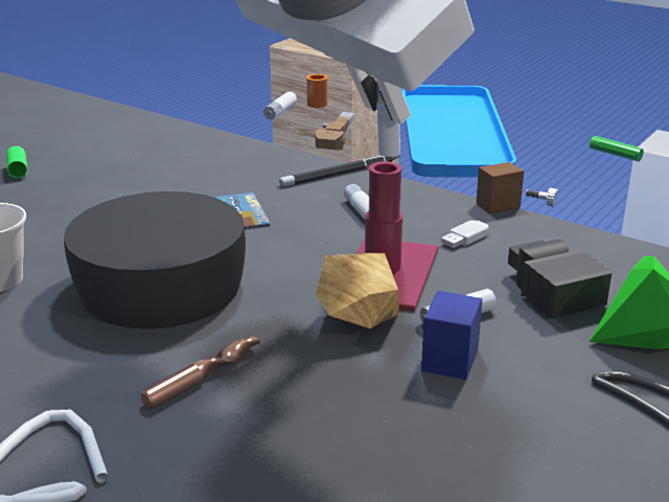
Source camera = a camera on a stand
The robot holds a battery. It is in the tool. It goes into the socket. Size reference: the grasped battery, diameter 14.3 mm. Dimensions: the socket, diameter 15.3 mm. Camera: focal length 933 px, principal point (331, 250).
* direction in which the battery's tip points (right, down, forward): [0.05, 0.91, 0.40]
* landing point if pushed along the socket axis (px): (388, 172)
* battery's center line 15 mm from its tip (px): (388, 131)

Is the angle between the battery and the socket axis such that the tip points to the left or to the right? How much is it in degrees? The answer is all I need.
right, 3°

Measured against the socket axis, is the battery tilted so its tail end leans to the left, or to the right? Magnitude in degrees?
left, 3°

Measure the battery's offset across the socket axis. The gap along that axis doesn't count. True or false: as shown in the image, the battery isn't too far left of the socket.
True

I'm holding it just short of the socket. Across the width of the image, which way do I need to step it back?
To the left.
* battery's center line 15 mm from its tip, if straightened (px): (390, 131)
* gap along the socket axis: 13 mm
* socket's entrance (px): (385, 167)

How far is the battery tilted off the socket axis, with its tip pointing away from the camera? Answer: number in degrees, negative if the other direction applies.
-3

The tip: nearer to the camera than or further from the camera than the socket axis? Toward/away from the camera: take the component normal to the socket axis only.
nearer

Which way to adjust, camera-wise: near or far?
Far.
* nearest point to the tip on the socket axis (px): (385, 149)
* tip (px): (389, 153)
